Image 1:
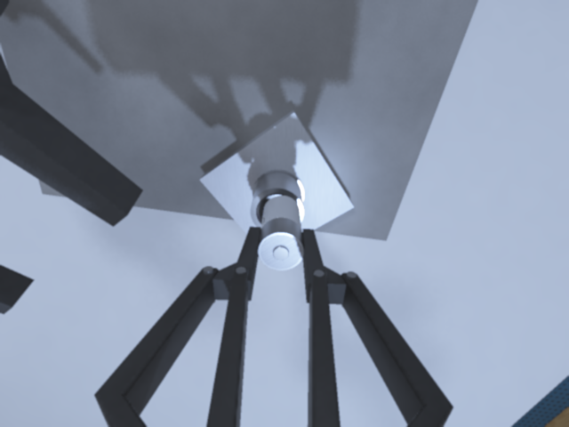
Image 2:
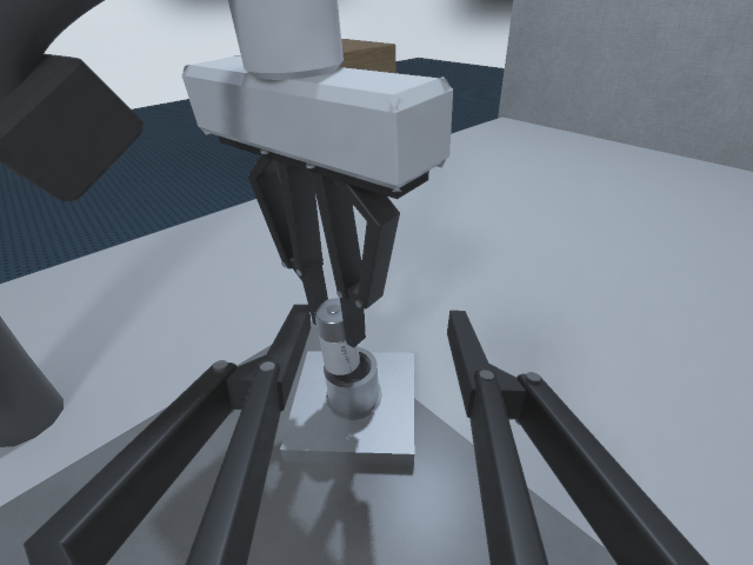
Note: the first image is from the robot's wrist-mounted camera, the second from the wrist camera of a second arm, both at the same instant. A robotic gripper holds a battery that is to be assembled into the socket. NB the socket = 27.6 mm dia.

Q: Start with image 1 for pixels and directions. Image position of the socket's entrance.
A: (276, 212)
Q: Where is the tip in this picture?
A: (281, 211)
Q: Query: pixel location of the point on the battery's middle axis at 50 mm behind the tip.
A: (281, 252)
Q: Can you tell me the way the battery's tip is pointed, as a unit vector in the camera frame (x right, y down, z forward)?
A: [0.00, -0.47, 0.89]
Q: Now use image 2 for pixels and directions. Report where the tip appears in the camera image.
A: (342, 361)
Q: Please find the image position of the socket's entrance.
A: (350, 366)
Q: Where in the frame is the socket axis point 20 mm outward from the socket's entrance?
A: (348, 347)
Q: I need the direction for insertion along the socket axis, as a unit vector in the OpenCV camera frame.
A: [0.04, 0.79, 0.61]
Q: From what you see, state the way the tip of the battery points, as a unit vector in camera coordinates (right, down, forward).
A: [0.04, 0.80, 0.60]
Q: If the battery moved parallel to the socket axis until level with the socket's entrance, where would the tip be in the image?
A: (342, 367)
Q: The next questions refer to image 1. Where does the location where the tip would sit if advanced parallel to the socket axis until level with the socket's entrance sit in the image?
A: (281, 207)
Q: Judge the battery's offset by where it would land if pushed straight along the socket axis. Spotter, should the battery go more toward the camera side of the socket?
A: No
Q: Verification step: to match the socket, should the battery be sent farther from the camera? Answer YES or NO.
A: YES
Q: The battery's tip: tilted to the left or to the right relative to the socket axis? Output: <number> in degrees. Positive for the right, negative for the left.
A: -1
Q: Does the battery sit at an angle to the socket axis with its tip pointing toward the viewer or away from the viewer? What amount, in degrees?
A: 0°
